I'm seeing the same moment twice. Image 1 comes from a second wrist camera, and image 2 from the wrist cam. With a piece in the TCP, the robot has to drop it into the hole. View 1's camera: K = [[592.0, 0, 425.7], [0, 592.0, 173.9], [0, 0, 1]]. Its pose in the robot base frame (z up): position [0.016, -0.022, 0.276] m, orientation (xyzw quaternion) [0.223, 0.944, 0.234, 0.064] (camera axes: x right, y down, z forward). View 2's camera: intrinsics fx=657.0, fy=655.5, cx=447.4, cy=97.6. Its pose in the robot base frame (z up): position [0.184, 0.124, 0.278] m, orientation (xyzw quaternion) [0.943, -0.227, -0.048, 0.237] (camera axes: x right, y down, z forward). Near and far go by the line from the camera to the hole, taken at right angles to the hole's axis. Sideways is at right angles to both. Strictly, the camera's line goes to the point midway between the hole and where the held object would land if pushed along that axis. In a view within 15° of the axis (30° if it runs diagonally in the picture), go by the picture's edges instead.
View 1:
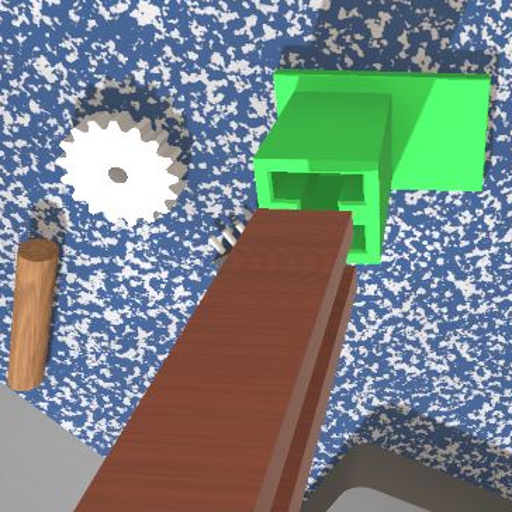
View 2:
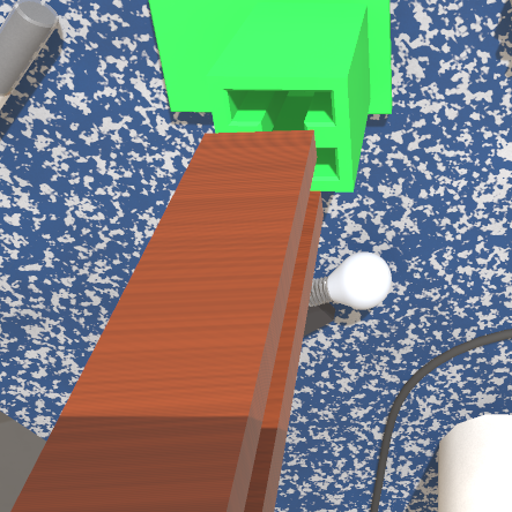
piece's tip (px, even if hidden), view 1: (309, 247)
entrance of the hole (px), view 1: (319, 213)
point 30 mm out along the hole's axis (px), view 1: (301, 269)
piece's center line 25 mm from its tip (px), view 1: (287, 301)
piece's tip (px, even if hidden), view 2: (267, 173)
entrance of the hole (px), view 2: (283, 136)
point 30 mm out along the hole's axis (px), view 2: (259, 197)
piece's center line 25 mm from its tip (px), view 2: (248, 233)
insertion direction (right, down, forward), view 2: [-0.02, -0.47, 0.88]
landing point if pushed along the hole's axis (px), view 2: (281, 136)
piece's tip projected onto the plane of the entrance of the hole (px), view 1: (320, 213)
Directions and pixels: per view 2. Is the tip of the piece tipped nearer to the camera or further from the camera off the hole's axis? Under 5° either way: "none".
none
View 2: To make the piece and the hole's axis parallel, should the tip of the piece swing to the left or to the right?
right
